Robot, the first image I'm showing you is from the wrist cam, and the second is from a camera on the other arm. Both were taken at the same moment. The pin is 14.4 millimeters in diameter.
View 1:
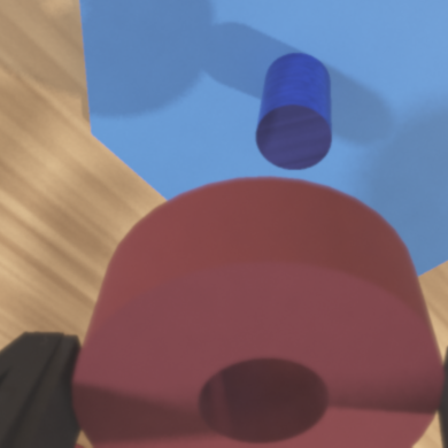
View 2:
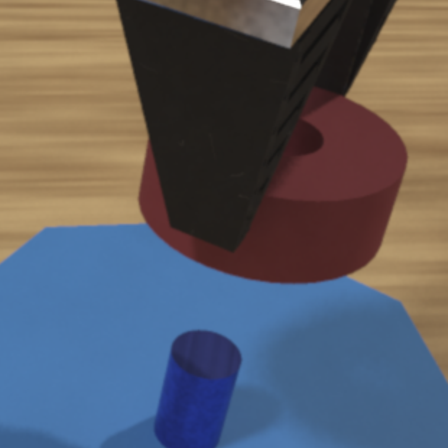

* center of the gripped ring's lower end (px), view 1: x=264, y=305
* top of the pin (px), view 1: x=293, y=138
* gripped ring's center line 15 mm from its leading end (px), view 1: x=264, y=394
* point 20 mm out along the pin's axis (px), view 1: x=289, y=202
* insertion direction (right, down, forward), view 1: [-0.02, -0.56, 0.83]
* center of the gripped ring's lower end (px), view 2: x=258, y=213
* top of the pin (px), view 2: x=206, y=354
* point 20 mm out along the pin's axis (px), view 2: x=225, y=279
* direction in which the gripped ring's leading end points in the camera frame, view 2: [-0.07, 0.80, 0.60]
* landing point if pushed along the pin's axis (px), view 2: x=217, y=368
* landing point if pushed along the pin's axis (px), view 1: x=280, y=154
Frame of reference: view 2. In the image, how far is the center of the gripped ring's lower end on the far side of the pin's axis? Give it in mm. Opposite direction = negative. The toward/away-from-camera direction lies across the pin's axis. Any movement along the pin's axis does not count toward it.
-3.4
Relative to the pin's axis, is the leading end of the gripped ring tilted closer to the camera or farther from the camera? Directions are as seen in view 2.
closer
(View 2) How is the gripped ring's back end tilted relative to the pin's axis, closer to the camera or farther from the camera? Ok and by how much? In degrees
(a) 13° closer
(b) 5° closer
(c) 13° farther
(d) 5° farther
d
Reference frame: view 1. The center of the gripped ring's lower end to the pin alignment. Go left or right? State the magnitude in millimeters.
right, 2.3 mm
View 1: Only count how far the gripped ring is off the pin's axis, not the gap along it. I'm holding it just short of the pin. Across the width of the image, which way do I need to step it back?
To the right.
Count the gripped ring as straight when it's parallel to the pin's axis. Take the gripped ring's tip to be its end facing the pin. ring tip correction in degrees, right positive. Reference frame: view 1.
4
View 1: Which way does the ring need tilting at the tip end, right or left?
Right
